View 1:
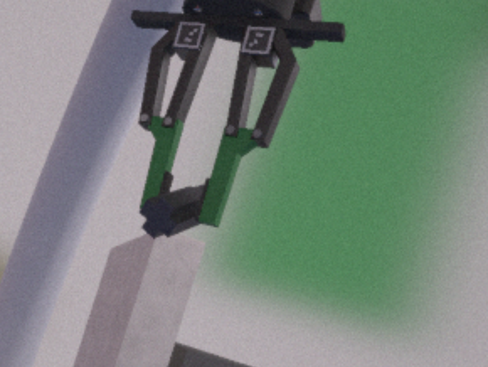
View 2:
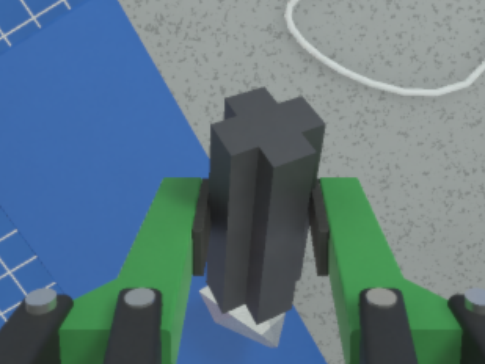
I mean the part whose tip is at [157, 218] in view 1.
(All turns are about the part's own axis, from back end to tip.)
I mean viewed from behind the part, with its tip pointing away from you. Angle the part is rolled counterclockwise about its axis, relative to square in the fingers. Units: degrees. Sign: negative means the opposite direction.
28

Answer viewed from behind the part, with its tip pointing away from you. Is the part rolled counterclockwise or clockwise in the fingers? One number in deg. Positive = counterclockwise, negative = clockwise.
28

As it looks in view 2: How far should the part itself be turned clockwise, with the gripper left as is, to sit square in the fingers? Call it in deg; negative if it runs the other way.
28

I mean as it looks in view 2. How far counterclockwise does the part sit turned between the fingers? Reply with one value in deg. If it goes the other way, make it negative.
28
